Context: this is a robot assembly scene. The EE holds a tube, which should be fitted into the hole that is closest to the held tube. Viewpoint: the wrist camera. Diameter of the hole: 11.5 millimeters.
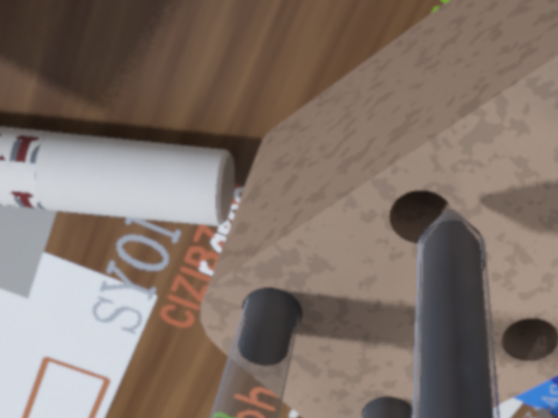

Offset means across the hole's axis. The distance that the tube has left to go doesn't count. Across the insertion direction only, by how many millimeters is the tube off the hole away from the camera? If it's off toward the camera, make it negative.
-4.5 mm

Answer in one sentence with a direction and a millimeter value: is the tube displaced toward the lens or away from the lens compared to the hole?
It is displaced 4.5 mm toward the lens.

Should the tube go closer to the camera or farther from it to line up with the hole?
Farther

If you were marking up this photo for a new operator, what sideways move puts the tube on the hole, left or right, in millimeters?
Left, 5.1 mm
